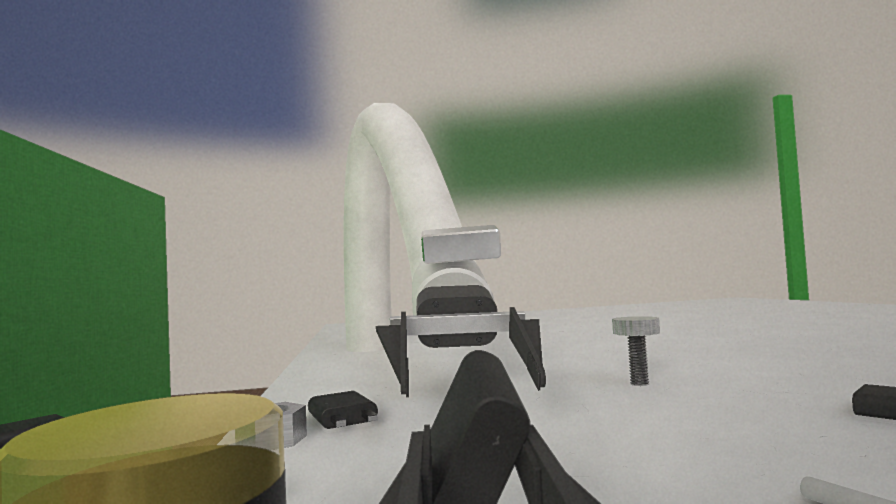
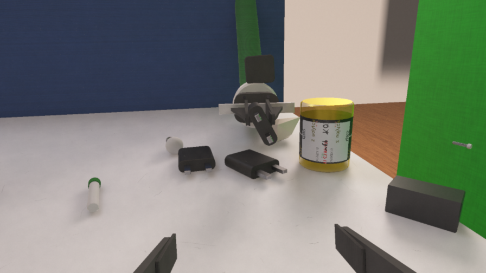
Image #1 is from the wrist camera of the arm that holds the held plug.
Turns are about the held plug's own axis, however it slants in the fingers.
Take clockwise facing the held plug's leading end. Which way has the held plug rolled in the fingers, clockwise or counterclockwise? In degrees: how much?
27 degrees counterclockwise
